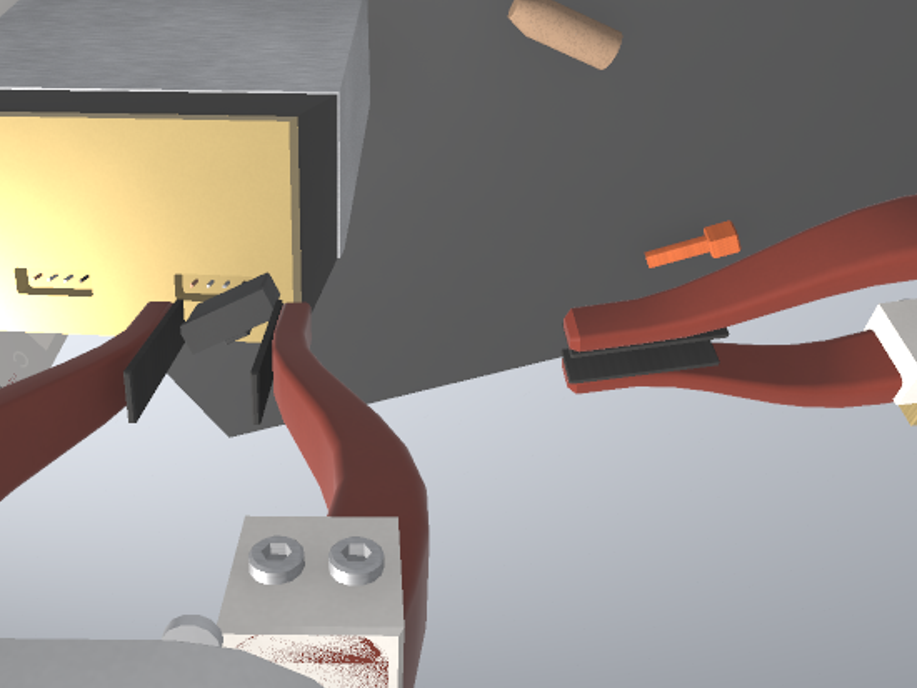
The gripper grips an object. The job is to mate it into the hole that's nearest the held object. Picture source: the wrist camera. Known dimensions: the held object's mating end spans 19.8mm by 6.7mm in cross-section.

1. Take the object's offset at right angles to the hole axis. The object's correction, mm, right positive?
-7.9 mm

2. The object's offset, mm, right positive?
7.9 mm

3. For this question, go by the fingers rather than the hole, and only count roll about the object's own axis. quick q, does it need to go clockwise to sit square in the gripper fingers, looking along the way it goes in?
yes

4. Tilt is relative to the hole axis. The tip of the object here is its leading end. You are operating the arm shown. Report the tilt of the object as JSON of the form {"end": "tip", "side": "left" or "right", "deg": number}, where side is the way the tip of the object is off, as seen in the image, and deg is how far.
{"end": "tip", "side": "left", "deg": 5.2}

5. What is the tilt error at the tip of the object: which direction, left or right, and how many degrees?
Left, 5.2°

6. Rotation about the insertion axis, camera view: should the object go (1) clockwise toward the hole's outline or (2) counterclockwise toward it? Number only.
1

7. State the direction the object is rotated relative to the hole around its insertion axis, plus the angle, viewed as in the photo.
counterclockwise, 25.7°

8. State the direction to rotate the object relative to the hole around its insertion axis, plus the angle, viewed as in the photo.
clockwise, 25.7°
